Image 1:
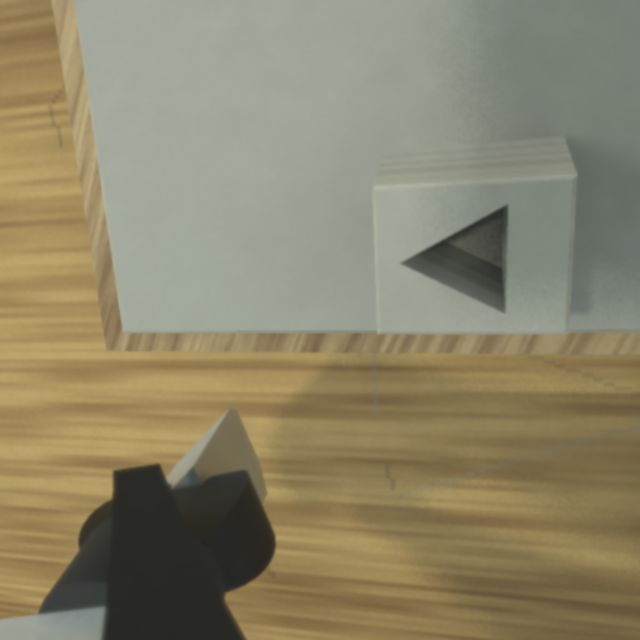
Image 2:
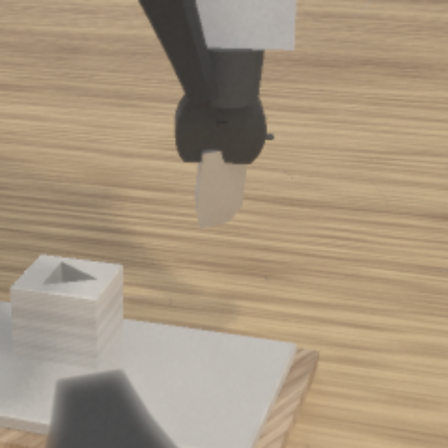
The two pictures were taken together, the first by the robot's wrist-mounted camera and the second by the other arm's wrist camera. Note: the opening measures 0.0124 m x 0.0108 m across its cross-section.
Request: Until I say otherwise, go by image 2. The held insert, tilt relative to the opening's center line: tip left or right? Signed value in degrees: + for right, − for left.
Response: -3

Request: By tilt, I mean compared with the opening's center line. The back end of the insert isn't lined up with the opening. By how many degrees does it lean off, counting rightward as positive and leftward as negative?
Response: +3°

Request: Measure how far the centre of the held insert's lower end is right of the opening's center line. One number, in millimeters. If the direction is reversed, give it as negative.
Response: 30.6

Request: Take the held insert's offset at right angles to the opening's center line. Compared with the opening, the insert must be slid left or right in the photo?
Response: Left

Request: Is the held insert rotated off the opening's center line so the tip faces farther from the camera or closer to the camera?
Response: Farther

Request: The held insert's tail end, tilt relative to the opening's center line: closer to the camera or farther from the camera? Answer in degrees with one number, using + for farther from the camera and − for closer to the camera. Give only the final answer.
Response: -2

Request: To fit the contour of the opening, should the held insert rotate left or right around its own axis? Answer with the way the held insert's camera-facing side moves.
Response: Left

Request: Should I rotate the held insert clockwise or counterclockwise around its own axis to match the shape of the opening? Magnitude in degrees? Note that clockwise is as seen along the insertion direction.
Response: Clockwise, 18°

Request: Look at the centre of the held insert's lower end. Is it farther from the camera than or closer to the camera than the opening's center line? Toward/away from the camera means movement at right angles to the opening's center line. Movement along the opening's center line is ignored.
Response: Farther

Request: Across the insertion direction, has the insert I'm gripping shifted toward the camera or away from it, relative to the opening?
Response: It has shifted away from the camera.

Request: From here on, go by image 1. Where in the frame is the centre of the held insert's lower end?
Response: (232, 440)

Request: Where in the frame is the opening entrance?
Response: (470, 261)

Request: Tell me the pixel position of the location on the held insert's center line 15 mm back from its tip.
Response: (193, 506)

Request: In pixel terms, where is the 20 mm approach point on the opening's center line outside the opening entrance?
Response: (469, 336)

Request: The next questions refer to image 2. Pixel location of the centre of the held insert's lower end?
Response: (209, 221)

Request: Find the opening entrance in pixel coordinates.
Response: (67, 275)

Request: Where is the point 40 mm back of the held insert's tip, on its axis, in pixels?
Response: (229, 33)

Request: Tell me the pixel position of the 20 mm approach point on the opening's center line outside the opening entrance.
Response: (64, 186)

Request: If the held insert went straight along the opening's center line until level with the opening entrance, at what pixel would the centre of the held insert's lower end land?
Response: (207, 254)

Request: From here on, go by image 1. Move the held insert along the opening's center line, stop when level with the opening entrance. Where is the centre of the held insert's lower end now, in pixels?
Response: (245, 410)
